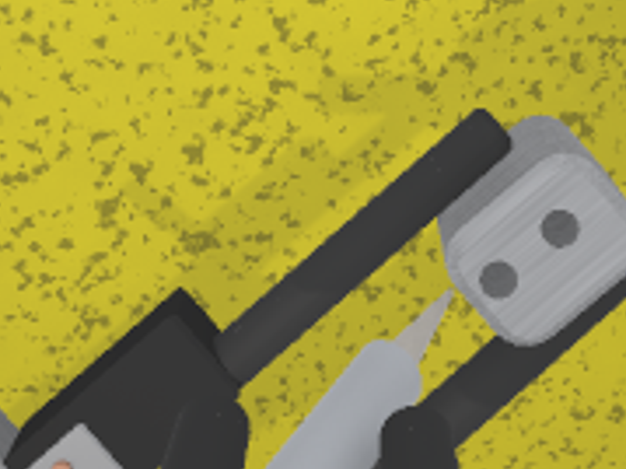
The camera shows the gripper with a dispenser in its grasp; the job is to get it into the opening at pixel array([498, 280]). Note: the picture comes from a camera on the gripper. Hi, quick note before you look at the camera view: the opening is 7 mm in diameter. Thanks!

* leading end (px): (450, 291)
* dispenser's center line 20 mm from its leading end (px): (404, 354)
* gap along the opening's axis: 3 mm
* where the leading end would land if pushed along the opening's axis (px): (448, 283)
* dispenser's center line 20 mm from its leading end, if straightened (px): (461, 351)
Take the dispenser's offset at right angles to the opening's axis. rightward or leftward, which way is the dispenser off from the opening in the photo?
leftward
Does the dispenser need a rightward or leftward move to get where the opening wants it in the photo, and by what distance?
Rightward, 9 mm
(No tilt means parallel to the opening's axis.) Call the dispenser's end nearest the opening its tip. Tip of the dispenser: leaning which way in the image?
Right
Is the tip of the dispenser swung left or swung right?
It's swung right.
